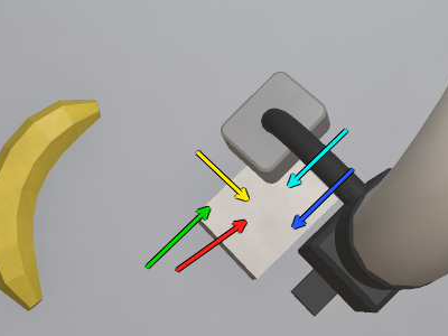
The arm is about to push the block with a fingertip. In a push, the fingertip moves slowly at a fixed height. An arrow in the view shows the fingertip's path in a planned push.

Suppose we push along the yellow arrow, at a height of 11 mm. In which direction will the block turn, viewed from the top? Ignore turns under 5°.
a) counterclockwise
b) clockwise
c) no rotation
c
